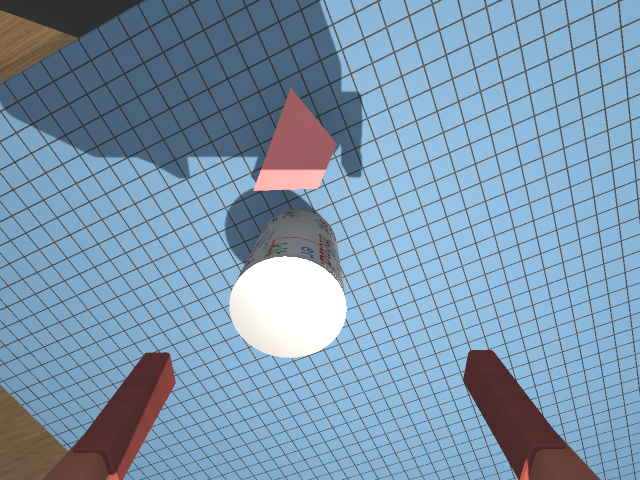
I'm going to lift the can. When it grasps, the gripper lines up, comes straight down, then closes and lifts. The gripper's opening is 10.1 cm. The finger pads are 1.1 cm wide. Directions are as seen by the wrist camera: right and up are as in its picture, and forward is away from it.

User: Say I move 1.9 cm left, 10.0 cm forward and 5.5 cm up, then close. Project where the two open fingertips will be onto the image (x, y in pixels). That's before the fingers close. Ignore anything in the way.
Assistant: [214, 224] and [366, 223]

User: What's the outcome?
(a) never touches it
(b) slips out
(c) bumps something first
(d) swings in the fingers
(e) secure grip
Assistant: a
